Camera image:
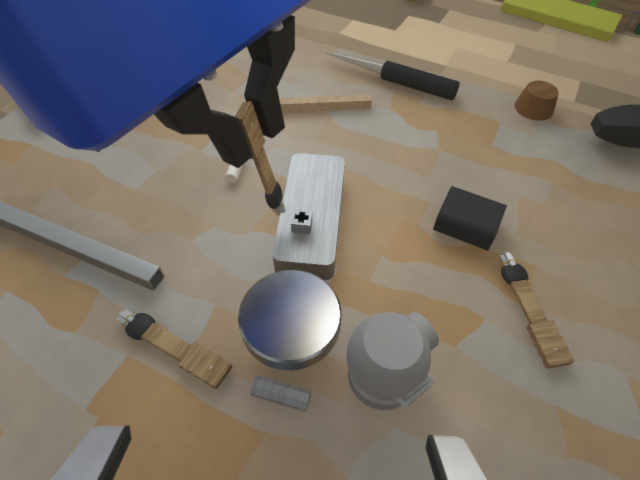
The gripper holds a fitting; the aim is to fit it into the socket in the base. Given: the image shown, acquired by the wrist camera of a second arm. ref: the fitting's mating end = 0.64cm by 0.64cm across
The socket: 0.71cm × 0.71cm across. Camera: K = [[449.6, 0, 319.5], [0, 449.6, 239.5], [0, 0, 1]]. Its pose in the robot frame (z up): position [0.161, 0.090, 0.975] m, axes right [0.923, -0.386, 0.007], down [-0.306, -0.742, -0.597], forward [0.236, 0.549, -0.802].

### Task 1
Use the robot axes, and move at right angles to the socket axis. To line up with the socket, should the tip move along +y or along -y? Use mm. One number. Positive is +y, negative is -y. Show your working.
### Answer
Move right ≈ 11.2 mm, along [0.95, -0.30, 0.00]
Move farther from the camera ≈ -3.0 mm, along [0.30, 0.95, 0.00]
y: 11.2 × -0.3 + -3.0 × 0.95 = -6.2 mm
=> -6.2

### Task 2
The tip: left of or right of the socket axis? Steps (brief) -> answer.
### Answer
Tip at (279, 211), socket at (301, 217)
Gap along the axis ≈ 2.5 mm
Pushed straight in, it lands at (280, 214)
Its miss has a component of 21.3 px left
Scale that way ≈ 1.9 px/mm
Offset = 21.3 / 1.9 = 11.2 mm
=> Left

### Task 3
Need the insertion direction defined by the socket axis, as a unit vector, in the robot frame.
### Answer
[0.00, 0.00, -1.00]

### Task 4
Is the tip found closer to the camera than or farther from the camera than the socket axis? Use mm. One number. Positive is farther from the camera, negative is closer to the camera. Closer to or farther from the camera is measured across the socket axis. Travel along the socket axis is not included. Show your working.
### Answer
Tip at (279, 211), socket at (301, 217)
Gap along the axis ≈ 2.5 mm
Pushed straight in, it lands at (280, 214)
Its miss has a component of 4.3 px farther from the camera
Scale that way ≈ 1.45 px/mm
Offset = 4.3 / 1.45 = 3.0 mm
=> 3.0

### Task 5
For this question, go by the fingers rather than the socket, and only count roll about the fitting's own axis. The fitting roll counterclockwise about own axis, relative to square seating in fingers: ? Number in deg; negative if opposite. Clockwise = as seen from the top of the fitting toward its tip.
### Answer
25

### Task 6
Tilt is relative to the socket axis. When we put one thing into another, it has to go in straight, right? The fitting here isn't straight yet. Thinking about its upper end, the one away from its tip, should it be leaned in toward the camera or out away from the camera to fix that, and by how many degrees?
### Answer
In toward the camera, 4 degrees.

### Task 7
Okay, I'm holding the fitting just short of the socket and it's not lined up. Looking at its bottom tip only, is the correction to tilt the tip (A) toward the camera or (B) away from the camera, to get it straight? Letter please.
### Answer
B

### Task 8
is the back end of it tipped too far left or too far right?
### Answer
left

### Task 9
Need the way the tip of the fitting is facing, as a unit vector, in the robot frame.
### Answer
[0.16, -0.12, -0.98]

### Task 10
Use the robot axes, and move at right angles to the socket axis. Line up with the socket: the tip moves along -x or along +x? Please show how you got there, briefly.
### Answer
Move right ≈ 11.2 mm, along [0.95, -0.30, 0.00]
Move farther from the camera ≈ -3.0 mm, along [0.30, 0.95, 0.00]
x: 11.2 × 0.95 + -3.0 × 0.3 = 9.7 mm
=> +x

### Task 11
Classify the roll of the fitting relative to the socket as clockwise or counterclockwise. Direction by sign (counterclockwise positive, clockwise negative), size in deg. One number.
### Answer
-8

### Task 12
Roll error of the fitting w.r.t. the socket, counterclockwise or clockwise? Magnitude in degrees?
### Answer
8° clockwise
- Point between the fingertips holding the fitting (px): (254, 143)
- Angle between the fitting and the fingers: 0°
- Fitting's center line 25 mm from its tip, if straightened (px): (276, 177)
